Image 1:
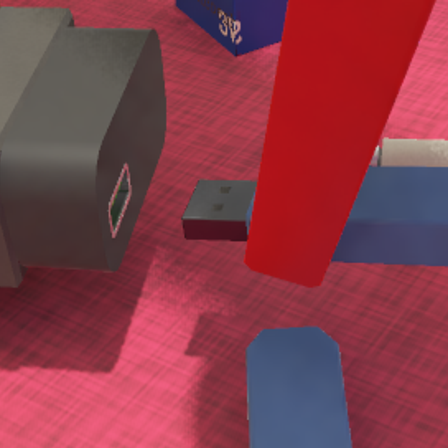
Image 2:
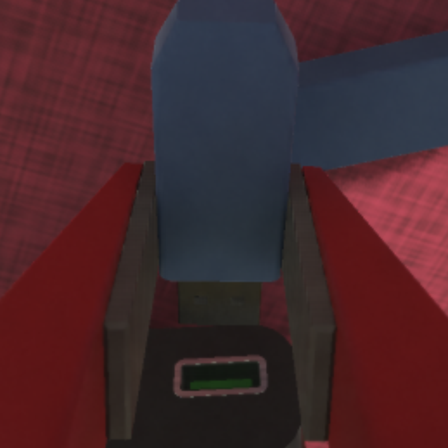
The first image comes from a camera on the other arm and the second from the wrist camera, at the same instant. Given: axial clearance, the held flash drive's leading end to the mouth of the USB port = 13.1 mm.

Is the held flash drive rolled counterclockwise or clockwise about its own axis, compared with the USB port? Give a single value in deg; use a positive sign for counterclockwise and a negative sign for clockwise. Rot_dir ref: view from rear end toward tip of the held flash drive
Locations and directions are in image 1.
-2

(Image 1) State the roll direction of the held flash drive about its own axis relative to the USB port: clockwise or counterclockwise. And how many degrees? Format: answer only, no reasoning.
Clockwise, 2 degrees

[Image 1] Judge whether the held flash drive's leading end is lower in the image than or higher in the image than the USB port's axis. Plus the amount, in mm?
Lower, 0.8 mm

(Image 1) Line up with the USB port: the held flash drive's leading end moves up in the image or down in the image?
Up

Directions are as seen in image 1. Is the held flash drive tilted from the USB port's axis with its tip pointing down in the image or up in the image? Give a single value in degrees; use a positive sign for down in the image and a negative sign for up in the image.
+1

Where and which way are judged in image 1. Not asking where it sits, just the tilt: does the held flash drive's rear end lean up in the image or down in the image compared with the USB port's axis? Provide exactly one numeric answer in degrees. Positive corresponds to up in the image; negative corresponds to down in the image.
+1

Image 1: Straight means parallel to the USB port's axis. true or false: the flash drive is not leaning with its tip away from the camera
false

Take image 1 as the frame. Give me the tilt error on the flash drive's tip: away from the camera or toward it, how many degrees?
Away from the camera, 5°

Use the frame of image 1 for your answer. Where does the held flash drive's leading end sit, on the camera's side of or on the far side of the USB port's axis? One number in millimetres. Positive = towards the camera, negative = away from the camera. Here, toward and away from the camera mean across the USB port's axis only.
-0.1
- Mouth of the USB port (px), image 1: (119, 200)
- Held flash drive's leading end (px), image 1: (191, 209)
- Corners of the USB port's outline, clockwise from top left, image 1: (126, 167), (129, 191), (113, 234), (109, 209)
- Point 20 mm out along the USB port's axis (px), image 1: (230, 206)
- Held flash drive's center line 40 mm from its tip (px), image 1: (422, 215)
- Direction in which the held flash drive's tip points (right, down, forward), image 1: [-0.96, -0.10, 0.27]
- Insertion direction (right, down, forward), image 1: [-0.98, -0.10, 0.18]
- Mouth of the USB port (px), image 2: (220, 375)
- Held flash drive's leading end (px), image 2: (219, 313)
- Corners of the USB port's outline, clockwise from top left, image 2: (181, 364), (259, 360), (261, 387), (180, 391)
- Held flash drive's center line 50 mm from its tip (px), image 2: (226, 27)
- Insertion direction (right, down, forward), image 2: [0.03, 0.86, 0.51]
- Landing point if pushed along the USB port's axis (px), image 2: (223, 371)
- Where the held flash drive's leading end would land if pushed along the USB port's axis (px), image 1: (119, 205)
